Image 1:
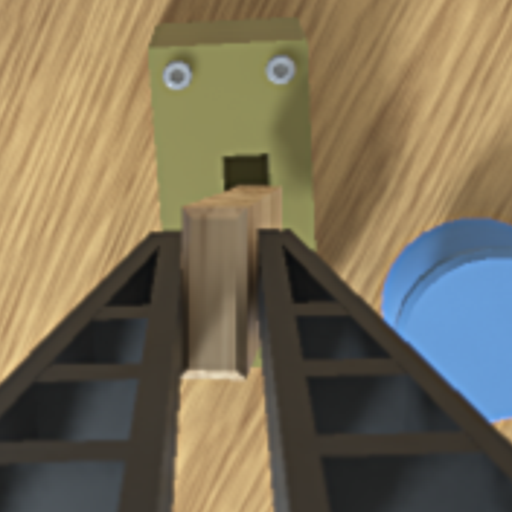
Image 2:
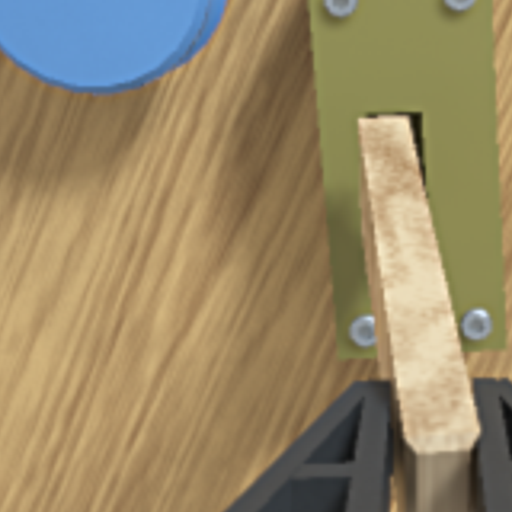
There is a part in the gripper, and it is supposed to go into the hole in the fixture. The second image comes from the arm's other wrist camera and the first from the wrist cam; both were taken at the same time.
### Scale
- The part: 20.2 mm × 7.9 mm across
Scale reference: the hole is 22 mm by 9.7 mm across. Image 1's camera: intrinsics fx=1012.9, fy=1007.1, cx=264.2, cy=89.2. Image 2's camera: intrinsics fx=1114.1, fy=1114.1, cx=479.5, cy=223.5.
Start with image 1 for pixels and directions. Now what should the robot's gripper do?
Swing the part's back end 5° right and 18° away from the camera, pivoting on its leading end. Turn it 3° counterclockwise, as seen from its back end. Move the part 2 mm left and 3 mm towards the camera. Then push it straight in.
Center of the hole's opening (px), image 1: (248, 206)
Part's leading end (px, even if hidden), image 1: (261, 237)
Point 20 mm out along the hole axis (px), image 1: (252, 244)
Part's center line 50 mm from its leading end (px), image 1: (236, 266)
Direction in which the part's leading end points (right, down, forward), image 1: [0.07, 0.06, 1.00]
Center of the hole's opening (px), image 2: (397, 174)
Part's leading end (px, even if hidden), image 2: (383, 168)
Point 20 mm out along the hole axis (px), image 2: (394, 199)
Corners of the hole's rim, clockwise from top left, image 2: (365, 114), (421, 111), (428, 233), (374, 236)
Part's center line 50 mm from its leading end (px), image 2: (414, 351)
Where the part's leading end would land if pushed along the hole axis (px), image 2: (385, 158)
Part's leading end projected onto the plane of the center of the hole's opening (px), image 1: (259, 219)
